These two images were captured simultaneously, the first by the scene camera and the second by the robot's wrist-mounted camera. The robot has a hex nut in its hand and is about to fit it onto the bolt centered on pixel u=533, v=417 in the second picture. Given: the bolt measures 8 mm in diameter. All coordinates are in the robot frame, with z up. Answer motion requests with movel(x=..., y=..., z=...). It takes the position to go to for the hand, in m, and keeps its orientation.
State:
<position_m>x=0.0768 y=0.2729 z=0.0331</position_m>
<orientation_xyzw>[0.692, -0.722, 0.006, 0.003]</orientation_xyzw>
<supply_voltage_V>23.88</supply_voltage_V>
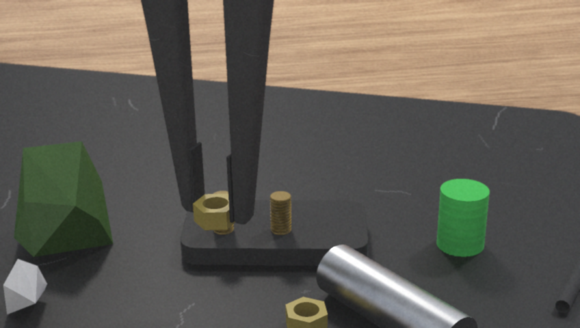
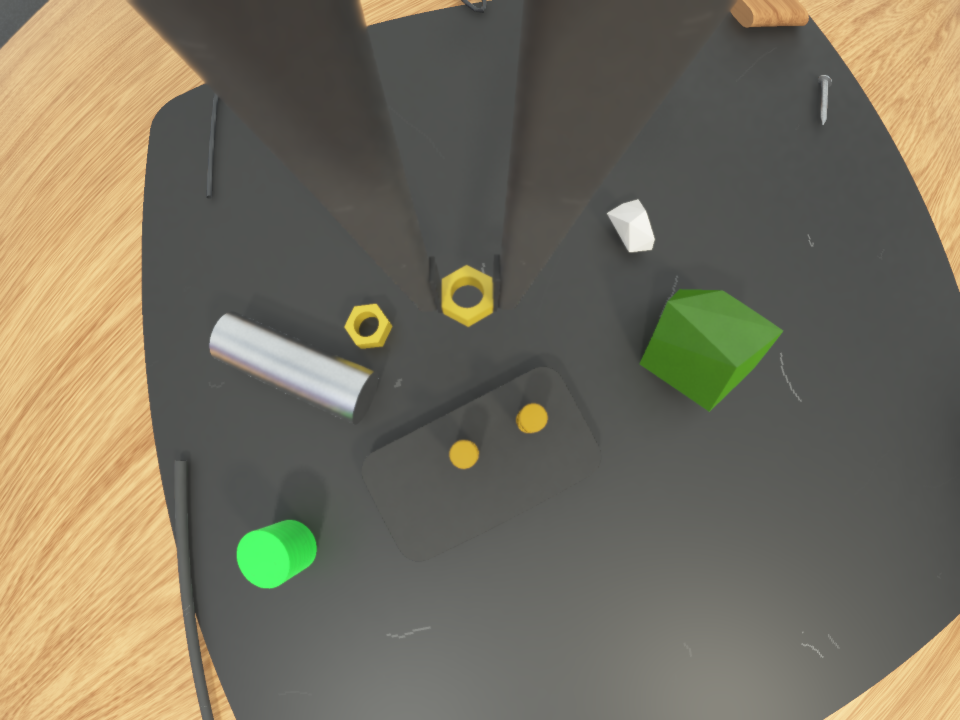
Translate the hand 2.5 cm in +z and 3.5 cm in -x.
movel(x=0.0418, y=0.2729, z=0.0581)
